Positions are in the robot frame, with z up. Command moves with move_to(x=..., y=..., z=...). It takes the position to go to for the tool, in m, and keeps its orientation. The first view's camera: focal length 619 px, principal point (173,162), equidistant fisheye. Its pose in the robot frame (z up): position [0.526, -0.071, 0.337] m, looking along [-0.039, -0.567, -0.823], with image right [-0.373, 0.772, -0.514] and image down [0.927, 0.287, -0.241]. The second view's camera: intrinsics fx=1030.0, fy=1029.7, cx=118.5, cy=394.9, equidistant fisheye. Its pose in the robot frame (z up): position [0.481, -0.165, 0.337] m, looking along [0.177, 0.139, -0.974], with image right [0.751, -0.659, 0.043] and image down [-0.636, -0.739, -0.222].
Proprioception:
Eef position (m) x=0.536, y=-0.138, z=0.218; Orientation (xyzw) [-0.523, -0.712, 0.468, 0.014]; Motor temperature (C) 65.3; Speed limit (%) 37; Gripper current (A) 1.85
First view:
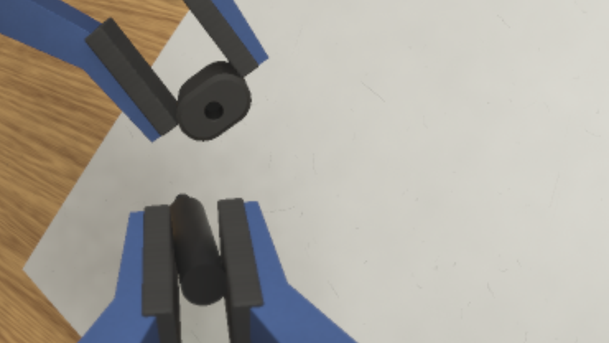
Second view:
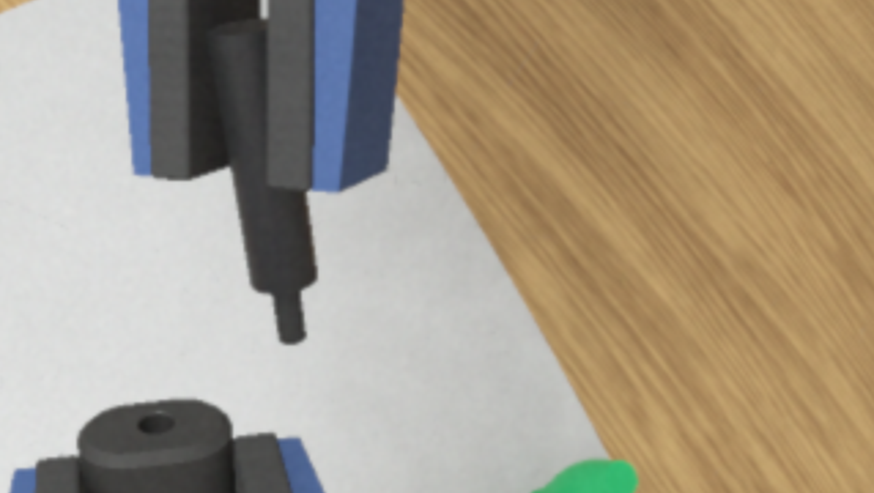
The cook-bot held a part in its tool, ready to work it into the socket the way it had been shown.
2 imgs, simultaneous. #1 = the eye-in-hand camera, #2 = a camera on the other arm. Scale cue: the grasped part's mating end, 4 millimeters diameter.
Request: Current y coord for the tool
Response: -0.138
